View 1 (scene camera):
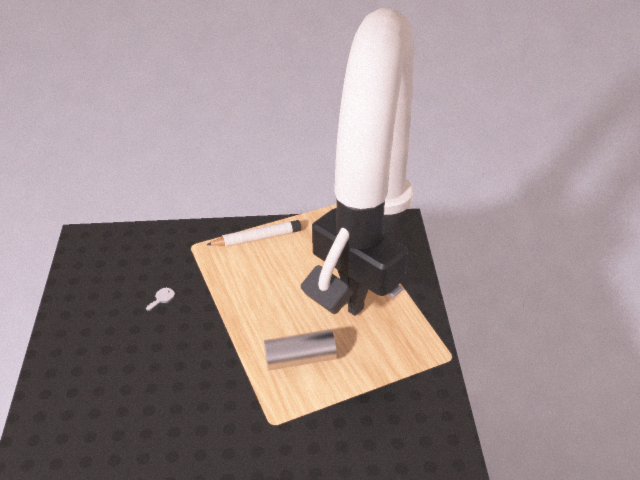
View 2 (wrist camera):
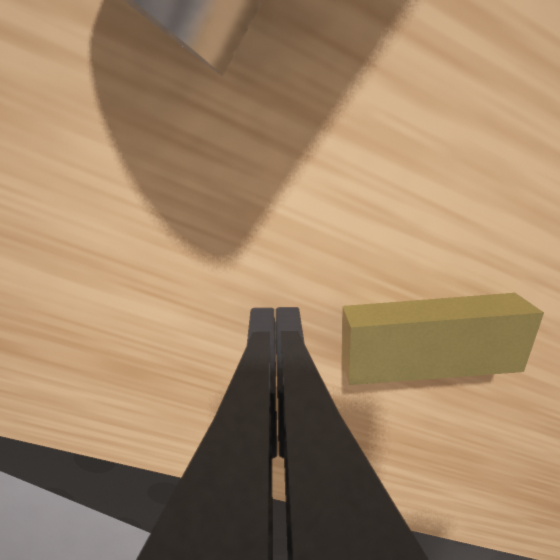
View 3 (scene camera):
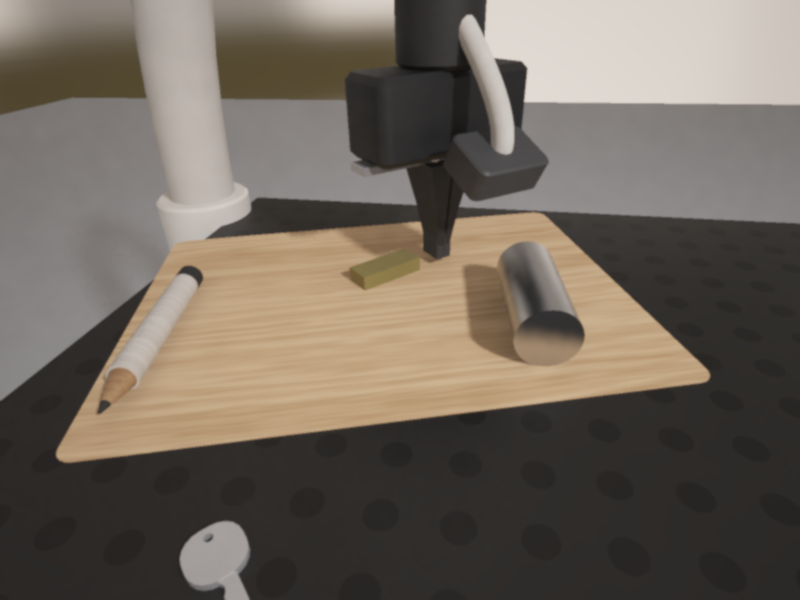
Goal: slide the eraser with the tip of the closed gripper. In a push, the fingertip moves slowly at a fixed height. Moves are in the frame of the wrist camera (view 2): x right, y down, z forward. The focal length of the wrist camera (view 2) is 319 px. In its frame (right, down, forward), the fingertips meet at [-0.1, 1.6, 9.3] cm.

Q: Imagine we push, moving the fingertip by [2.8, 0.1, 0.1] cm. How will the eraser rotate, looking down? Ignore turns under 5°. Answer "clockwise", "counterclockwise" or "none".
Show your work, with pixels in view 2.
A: The push goes from [275, 336] to [370, 338].
In view 2, it goes mostly right.
The center of mass is at [432, 338].
The push's line passes through the center of mass.
Pushing right, through the center of mass, slides it with almost no turn.
Answer: none
